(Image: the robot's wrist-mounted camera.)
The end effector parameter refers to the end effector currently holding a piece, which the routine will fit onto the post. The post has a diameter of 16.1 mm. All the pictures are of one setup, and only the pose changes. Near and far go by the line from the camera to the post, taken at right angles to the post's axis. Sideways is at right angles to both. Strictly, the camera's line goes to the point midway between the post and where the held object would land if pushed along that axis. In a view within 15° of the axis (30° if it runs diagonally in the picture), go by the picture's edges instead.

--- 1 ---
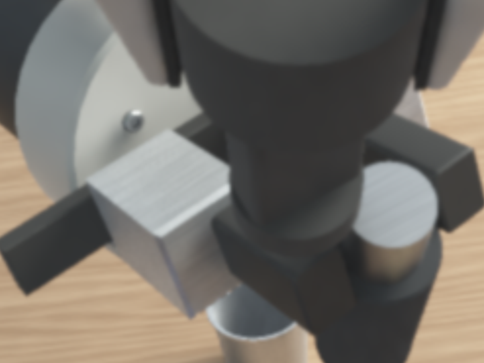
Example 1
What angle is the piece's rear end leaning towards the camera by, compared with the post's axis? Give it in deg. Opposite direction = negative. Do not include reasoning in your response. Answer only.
0
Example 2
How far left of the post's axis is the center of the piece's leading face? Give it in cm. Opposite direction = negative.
+1.64
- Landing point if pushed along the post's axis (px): (295, 203)
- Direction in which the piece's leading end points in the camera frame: [-0.01, 0.48, 0.88]

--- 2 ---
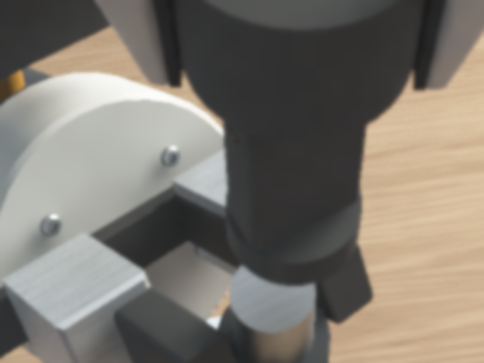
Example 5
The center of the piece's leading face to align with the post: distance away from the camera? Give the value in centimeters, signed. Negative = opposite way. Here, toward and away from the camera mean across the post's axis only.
-0.02
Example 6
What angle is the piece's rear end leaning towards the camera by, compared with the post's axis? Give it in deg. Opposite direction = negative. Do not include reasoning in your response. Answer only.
0
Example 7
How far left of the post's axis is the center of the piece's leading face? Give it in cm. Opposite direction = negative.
-0.38
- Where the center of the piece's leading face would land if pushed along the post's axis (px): (292, 291)
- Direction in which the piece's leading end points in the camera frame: [-0.01, 0.59, 0.81]

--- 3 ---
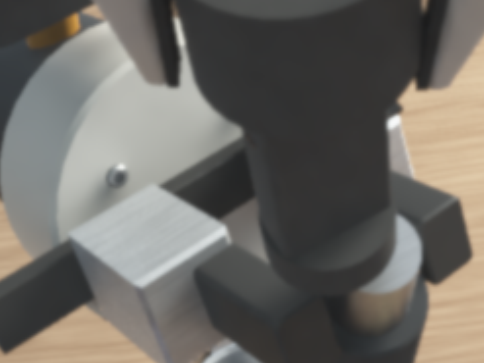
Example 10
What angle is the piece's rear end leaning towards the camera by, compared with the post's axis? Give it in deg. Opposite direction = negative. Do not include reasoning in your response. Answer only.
-4
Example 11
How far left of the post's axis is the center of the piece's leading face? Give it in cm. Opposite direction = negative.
+0.77
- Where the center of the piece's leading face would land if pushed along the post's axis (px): (329, 249)
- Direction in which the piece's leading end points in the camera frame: [0.09, 0.62, 0.78]

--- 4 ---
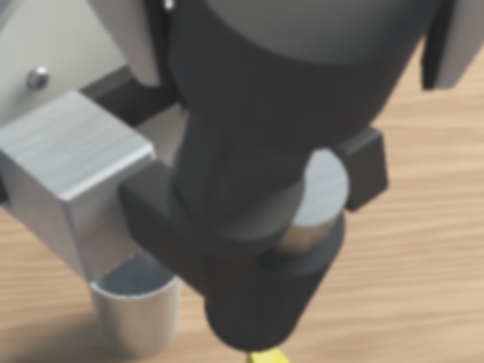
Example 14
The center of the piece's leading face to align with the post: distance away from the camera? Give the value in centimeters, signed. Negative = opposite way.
+0.82
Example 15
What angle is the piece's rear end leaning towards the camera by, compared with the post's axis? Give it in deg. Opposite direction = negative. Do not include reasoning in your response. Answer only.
-3
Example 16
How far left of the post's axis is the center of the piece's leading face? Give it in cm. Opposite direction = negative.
+1.09
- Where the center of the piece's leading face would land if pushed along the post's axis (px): (230, 203)
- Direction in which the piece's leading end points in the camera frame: [-0.19, 0.48, 0.86]

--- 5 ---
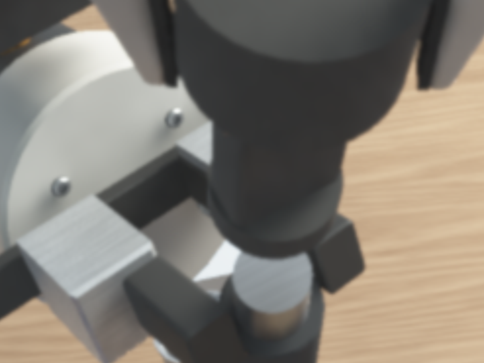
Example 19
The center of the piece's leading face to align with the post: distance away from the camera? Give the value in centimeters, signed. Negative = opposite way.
-0.03
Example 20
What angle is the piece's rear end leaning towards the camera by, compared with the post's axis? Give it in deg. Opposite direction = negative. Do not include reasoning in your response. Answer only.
0
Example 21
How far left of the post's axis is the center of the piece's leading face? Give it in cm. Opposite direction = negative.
0.00
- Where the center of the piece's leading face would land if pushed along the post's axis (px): (272, 272)
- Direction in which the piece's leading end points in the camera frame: [-0.07, 0.49, 0.87]

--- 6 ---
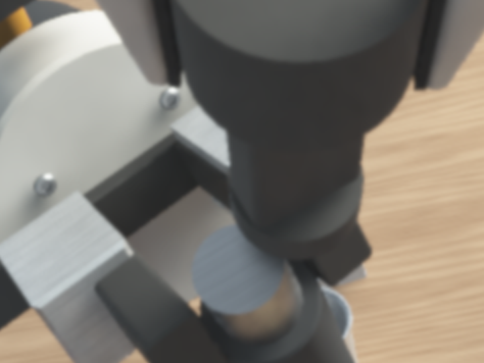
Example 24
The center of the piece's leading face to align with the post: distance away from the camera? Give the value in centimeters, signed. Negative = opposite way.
-0.55
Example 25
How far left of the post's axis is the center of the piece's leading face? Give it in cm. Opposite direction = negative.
-1.41
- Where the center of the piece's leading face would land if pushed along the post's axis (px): (297, 203)
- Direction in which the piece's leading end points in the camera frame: [-0.01, 0.49, 0.87]

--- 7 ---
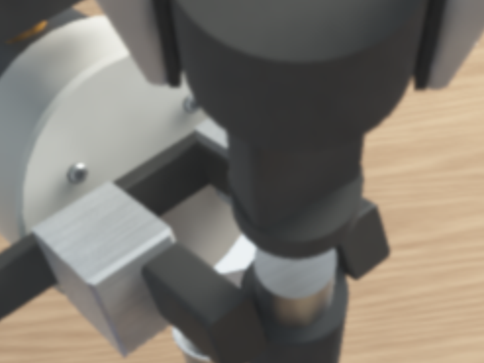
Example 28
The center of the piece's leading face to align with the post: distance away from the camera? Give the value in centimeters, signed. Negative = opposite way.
0.00
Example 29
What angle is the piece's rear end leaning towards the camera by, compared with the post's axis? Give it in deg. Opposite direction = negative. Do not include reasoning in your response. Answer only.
0
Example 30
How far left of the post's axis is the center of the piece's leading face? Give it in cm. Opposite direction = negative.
0.00
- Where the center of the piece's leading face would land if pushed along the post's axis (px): (294, 258)
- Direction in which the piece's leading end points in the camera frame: [-0.01, 0.49, 0.87]

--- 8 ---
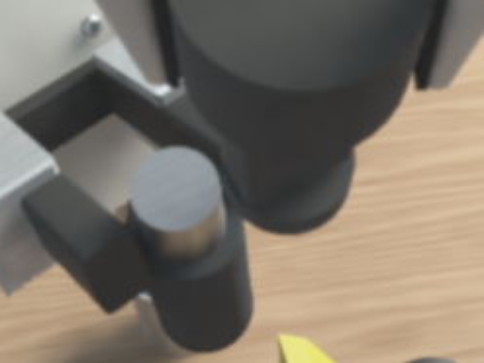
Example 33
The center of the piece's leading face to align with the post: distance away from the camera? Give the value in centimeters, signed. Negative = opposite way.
+0.31
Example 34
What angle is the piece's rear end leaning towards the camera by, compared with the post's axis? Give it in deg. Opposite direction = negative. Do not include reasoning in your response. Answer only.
+3
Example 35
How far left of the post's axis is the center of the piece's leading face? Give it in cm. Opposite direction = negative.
-1.99
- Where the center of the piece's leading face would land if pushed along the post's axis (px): (287, 188)
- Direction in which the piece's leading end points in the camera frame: [-0.03, 0.39, 0.92]
